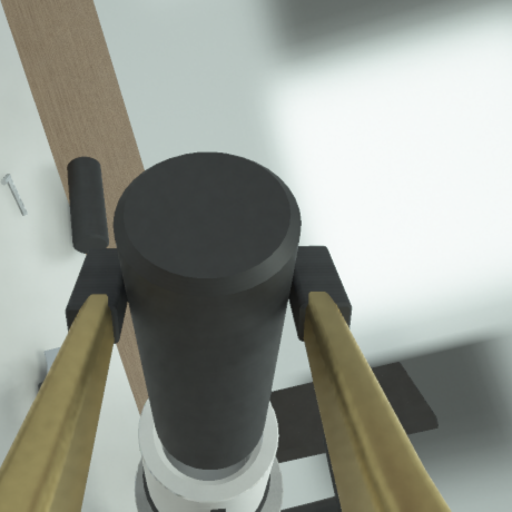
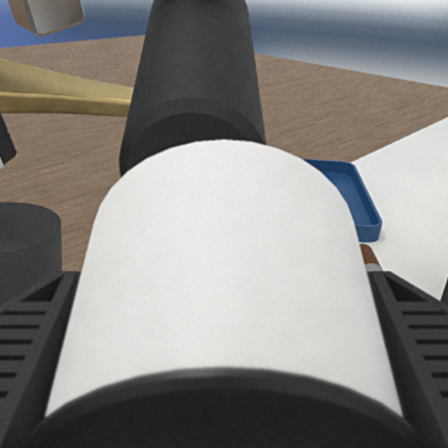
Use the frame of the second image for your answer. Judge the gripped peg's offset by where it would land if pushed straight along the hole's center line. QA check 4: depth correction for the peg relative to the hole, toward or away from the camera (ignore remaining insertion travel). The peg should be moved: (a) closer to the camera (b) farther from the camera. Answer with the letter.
a
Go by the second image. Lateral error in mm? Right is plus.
-6.2 mm
